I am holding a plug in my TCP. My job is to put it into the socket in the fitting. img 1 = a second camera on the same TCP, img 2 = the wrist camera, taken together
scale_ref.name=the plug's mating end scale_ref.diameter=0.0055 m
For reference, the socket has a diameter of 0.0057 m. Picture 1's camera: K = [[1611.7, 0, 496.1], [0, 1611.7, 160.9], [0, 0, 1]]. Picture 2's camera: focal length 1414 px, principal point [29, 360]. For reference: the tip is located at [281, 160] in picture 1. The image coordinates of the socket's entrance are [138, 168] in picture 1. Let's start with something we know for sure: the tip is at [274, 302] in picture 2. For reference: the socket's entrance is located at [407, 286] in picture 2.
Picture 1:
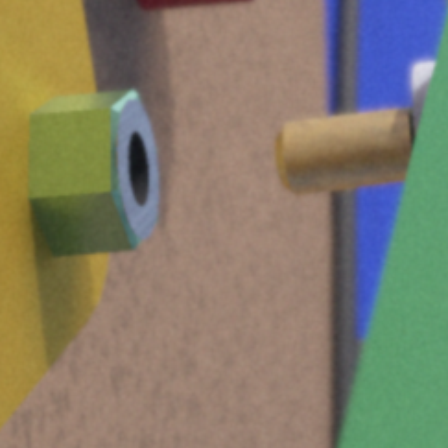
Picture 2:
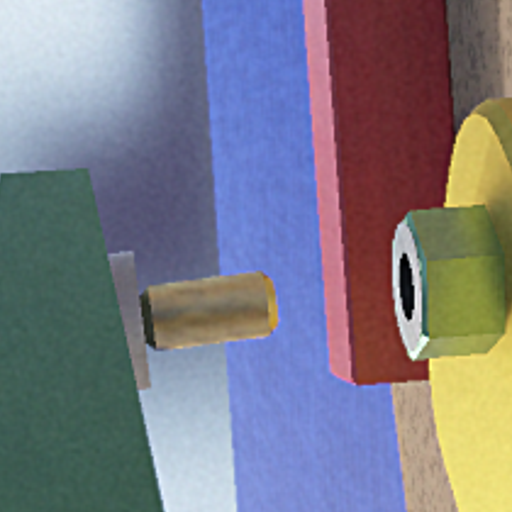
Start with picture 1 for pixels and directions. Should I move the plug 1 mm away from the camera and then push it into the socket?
Not yet. Swing the plug's tail end 2.8° down in the image, pivoting on its tip. Then make that move, and slide it straight in.
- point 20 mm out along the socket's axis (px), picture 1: [402, 146]
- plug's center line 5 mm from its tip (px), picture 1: [347, 152]
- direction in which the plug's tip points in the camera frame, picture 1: [-0.99, 0.13, 0.09]
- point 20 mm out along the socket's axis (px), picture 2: [164, 307]
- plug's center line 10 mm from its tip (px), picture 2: [154, 318]
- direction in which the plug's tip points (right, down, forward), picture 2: [0.99, -0.13, -0.08]
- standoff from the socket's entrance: 11 mm
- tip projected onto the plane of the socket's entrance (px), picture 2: [408, 290]
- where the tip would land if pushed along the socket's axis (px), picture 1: [136, 172]
